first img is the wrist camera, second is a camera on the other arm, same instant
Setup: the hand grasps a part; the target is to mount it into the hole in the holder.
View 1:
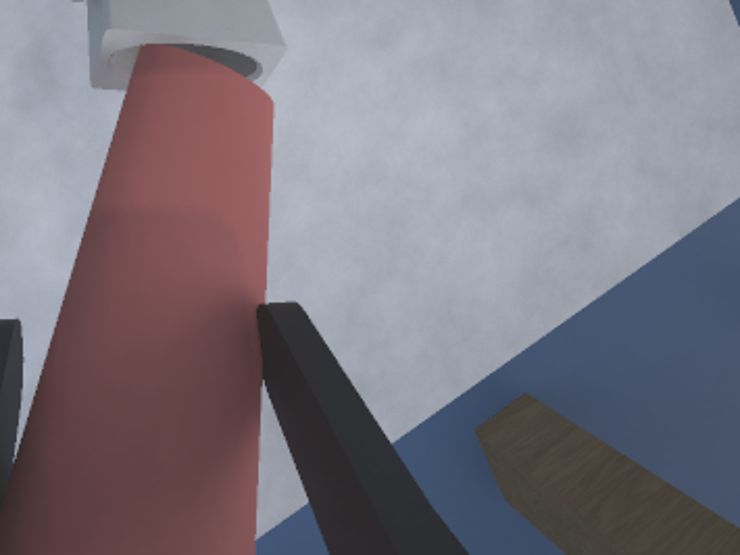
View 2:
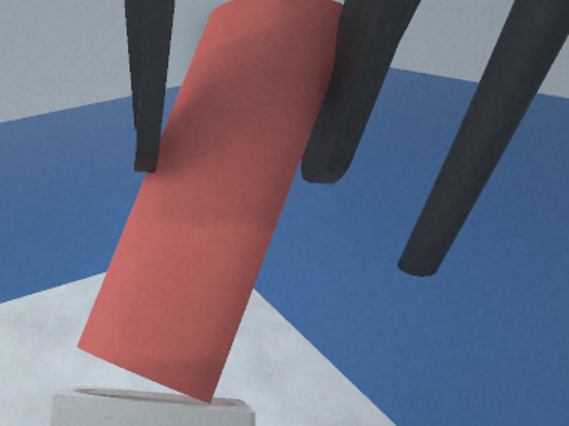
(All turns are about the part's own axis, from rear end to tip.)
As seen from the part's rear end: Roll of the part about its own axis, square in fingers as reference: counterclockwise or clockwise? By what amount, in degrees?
Clockwise, 21°
